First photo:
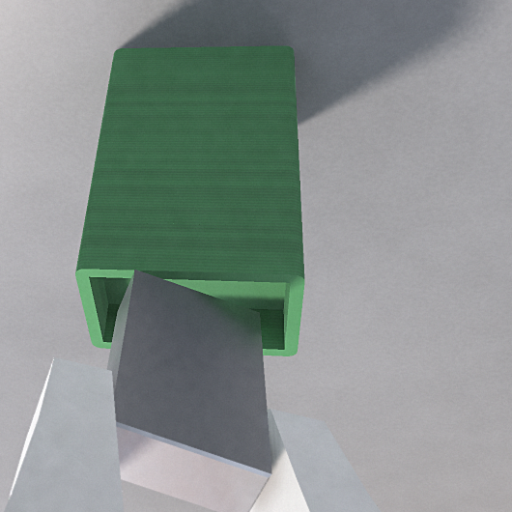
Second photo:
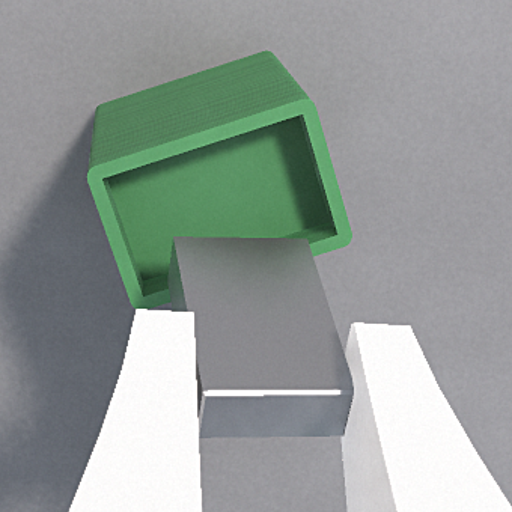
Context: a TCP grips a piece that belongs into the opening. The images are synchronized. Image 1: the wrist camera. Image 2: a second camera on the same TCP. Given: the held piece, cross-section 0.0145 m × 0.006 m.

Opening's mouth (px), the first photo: (190, 314)
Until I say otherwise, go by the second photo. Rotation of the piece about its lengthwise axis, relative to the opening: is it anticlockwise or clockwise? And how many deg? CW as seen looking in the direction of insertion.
Clockwise, 22°
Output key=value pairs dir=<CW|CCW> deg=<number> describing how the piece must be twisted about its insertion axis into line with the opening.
dir=CCW deg=22
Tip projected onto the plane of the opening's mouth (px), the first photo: (189, 289)
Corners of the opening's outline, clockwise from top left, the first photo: (88, 276), (290, 282), (284, 349), (103, 342)
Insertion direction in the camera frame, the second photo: [-0.06, -0.32, 0.94]
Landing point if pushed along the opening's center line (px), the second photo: (234, 251)
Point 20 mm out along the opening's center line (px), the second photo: (236, 259)
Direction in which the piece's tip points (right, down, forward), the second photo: [-0.14, -0.64, 0.75]
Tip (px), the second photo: (236, 258)
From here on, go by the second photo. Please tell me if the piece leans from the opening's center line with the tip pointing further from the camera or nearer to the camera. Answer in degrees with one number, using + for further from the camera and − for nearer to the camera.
-22
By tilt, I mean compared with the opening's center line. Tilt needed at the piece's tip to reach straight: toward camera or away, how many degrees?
Away, 22°
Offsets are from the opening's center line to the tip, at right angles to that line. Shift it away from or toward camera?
Toward
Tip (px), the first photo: (187, 310)
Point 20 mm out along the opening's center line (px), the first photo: (179, 480)
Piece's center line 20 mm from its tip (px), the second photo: (268, 386)
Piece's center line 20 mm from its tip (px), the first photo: (180, 439)
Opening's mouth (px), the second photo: (221, 207)
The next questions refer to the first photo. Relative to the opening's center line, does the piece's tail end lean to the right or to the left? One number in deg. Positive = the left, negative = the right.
0
